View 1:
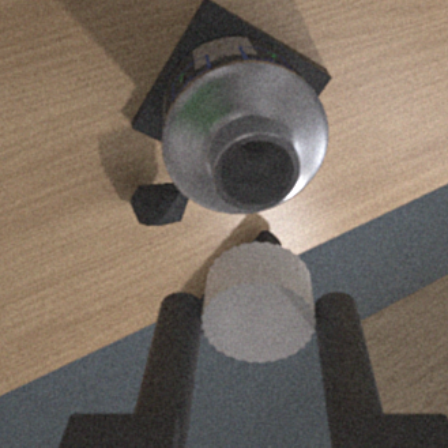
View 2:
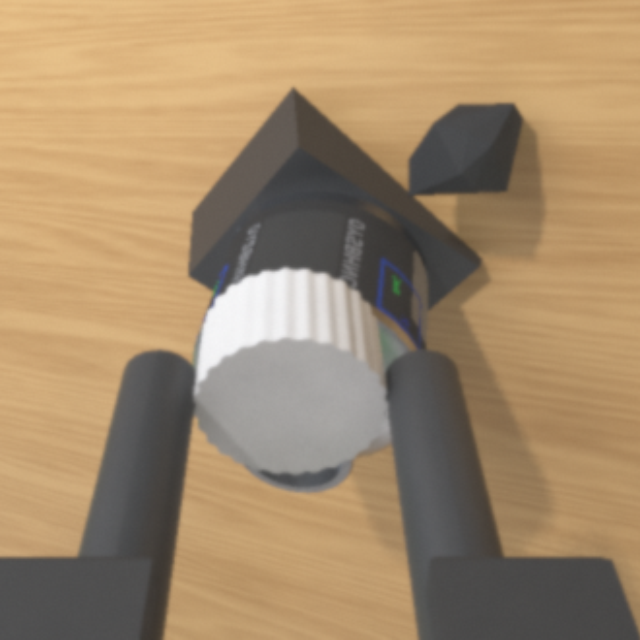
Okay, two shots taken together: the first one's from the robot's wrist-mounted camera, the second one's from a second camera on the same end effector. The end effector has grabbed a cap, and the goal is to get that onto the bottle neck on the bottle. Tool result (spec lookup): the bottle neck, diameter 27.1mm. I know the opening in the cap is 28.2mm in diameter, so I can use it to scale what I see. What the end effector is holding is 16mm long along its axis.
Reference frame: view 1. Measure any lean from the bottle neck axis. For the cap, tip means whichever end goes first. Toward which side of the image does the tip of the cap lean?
Right

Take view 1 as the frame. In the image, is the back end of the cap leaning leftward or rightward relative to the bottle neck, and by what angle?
Leftward, 10.0°

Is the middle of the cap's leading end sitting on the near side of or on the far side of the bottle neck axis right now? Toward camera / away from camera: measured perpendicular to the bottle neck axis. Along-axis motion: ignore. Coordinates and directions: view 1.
Far side

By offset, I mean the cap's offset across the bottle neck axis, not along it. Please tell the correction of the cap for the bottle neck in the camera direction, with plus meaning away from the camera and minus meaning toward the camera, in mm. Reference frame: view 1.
-38 mm

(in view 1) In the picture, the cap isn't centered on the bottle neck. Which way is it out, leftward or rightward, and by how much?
Leftward, 9 mm

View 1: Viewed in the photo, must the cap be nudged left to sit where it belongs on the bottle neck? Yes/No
No

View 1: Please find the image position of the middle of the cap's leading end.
(258, 282)

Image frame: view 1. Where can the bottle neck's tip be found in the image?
(257, 173)

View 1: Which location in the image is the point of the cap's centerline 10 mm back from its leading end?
(258, 306)

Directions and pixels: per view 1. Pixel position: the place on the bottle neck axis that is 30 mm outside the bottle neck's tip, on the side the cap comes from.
(279, 238)

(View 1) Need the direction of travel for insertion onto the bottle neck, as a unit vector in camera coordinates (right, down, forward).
[-0.17, -0.40, 0.90]

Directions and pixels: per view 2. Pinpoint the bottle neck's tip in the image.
(292, 454)

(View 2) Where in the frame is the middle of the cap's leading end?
(290, 337)

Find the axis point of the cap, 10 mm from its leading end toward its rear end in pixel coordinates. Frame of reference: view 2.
(290, 379)

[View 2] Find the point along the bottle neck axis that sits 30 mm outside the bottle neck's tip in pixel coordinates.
(264, 602)

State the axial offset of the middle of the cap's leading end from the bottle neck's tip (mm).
3 mm

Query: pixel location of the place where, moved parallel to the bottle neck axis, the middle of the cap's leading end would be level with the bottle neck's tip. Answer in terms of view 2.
(293, 324)

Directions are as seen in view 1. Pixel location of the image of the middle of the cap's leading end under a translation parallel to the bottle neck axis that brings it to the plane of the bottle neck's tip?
(257, 275)

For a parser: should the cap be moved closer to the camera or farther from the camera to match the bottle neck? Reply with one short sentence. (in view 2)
It should be moved farther from the camera.

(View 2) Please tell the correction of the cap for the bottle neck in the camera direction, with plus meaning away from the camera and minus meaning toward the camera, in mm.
+39 mm
